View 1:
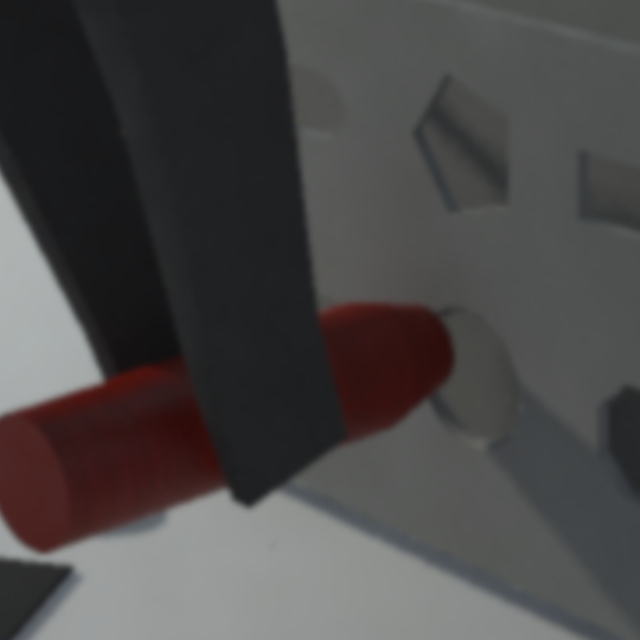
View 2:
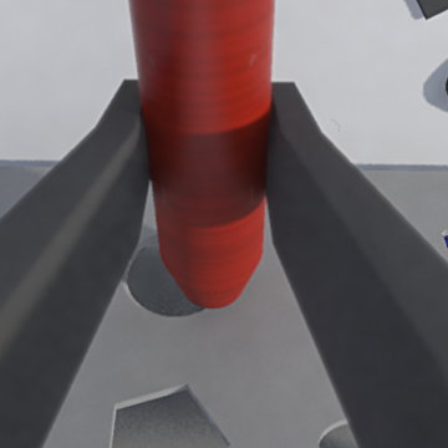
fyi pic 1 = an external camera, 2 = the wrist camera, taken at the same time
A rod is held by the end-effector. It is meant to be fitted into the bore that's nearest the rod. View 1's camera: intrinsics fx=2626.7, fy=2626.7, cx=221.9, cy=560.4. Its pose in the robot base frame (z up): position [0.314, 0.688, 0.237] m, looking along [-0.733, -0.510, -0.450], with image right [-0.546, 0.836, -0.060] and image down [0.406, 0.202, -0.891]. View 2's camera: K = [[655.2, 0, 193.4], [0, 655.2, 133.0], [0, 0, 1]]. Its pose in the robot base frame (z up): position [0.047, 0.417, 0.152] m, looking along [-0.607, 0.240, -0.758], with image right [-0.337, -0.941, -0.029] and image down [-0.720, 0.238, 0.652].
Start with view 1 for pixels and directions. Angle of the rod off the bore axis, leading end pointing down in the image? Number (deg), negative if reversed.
1

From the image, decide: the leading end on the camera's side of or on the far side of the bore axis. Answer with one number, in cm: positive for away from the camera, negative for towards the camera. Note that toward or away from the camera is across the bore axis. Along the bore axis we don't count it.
0.65

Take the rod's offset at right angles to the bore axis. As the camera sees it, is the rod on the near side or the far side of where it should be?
the far side

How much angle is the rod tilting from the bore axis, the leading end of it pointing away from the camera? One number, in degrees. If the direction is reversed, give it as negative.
2

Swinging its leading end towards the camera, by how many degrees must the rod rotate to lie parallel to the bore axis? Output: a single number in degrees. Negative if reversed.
2
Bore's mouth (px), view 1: [468, 378]
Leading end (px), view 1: [424, 346]
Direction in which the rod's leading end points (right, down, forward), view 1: [0.77, -0.30, 0.56]
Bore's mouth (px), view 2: [174, 271]
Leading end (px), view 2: [212, 281]
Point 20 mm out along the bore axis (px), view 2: [172, 219]
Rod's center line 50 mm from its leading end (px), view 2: [207, 136]
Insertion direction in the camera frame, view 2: [0.01, 0.76, 0.65]
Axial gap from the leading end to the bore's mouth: 0.19 cm
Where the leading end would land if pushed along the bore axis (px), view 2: [212, 285]
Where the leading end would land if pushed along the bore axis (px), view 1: [432, 343]

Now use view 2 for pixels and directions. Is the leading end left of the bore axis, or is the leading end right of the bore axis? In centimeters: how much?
Right, 0.96 cm

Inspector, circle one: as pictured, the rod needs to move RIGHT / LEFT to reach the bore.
Left
